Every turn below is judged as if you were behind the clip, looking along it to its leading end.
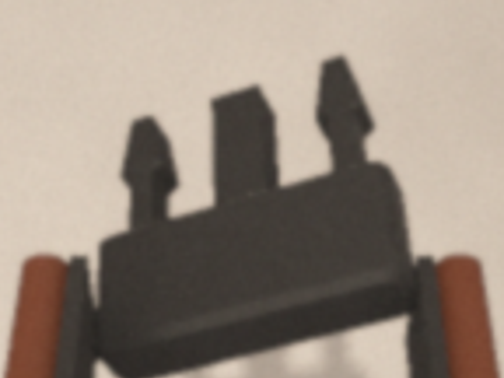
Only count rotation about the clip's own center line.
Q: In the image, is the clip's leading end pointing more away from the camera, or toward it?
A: away
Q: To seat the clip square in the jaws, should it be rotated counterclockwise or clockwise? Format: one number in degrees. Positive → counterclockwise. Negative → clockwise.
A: -22
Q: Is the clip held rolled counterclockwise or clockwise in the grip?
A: counterclockwise
